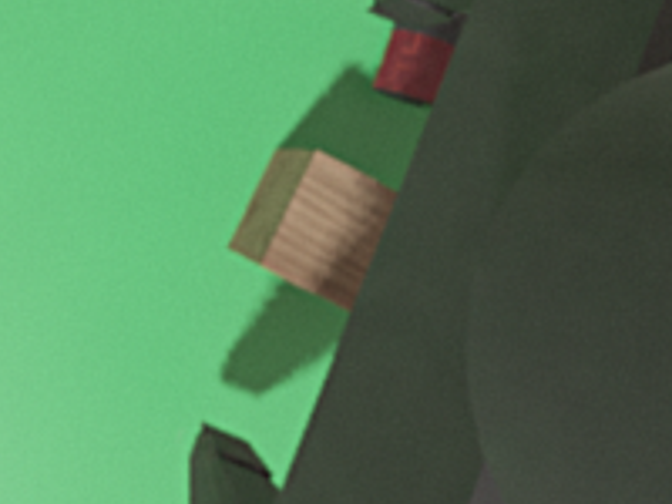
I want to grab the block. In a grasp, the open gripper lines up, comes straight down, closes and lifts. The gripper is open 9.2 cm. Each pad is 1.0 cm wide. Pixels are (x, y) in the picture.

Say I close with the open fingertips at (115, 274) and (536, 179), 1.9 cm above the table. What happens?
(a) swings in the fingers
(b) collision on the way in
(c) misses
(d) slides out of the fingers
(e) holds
e
